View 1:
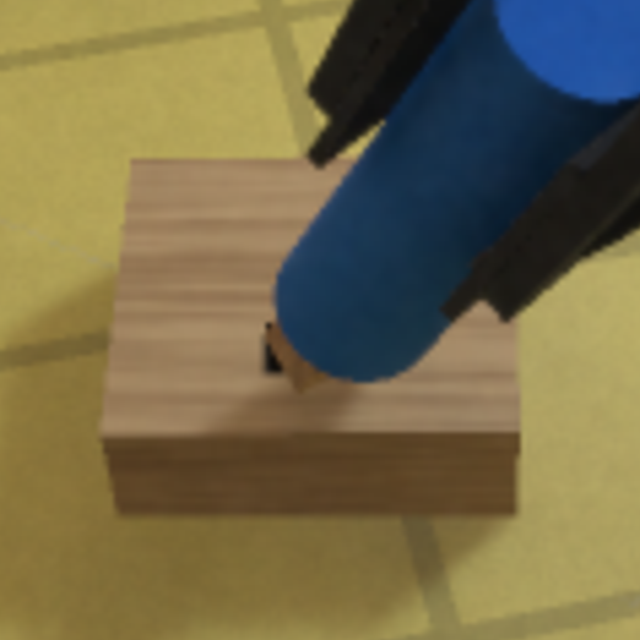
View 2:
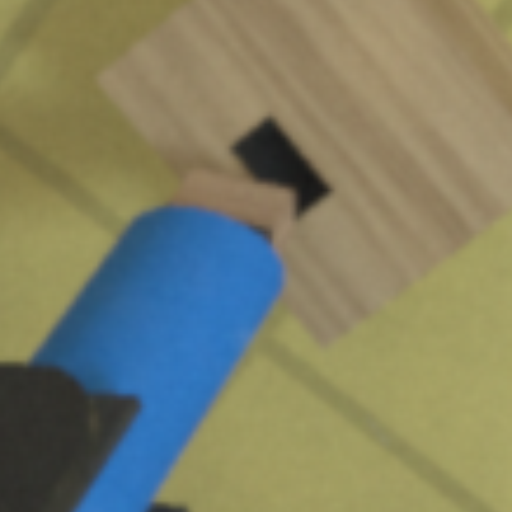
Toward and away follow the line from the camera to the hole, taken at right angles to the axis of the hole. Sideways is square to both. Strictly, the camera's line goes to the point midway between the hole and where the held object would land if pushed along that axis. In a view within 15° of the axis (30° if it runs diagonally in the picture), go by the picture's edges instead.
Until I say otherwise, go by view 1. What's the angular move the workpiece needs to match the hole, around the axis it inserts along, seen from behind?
36 degrees clockwise
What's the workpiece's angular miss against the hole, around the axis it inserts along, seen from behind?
36 degrees counterclockwise
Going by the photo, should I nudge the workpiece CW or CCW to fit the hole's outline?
Nudge it 36° CW.
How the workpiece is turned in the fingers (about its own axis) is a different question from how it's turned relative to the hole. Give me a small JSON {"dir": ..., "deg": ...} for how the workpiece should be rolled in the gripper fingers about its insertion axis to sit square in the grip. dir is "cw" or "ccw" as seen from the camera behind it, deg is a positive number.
{"dir": "ccw", "deg": 12}
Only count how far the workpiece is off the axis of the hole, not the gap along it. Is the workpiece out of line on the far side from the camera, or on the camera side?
On the camera side, 2.9 mm.
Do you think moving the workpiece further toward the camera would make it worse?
Yes
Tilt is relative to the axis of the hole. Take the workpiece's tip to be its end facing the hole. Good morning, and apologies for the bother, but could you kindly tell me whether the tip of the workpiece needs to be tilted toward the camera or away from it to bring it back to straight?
Toward
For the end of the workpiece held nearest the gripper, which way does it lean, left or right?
right
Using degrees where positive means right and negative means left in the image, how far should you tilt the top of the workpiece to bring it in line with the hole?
-20°
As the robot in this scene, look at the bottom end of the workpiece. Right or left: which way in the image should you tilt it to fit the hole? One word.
right
